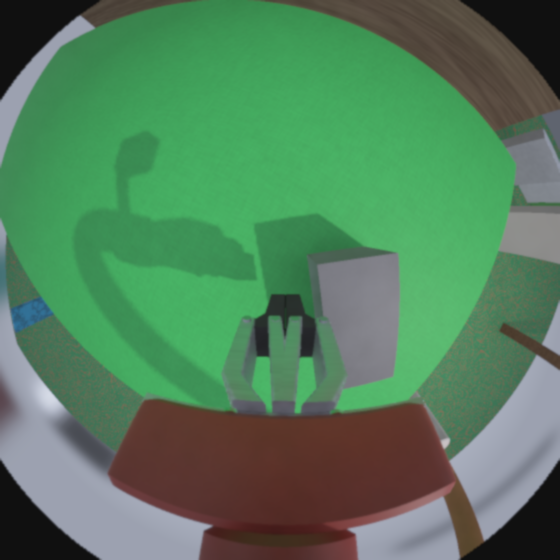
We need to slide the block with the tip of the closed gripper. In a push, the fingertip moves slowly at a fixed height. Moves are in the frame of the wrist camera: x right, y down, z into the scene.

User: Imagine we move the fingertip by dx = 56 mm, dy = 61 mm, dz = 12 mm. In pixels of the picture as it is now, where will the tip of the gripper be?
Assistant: [350, 374]

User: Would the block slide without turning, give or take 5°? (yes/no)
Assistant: no
